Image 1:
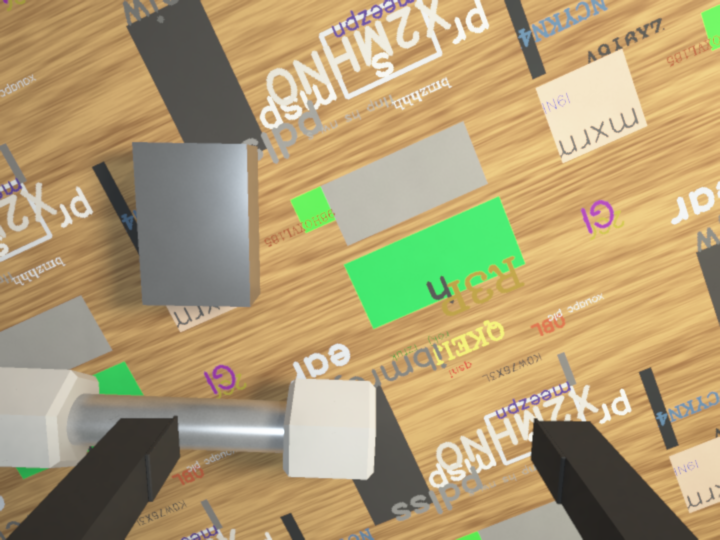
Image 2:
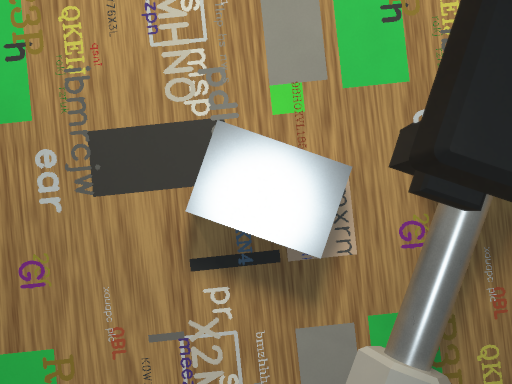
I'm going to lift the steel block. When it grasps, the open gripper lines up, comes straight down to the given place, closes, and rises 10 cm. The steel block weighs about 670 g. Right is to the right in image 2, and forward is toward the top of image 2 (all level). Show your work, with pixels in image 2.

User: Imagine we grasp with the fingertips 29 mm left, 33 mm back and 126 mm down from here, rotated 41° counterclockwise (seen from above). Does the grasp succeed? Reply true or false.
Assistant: Open fingertips: (297, 71) and (360, 224)
Their height above the table: 7 mm
Way in: clear.
The fingers overlap it by 17 mm from their tips.
They meet a corner or a slope.
That's too steep for friction to hold.
Answer: false
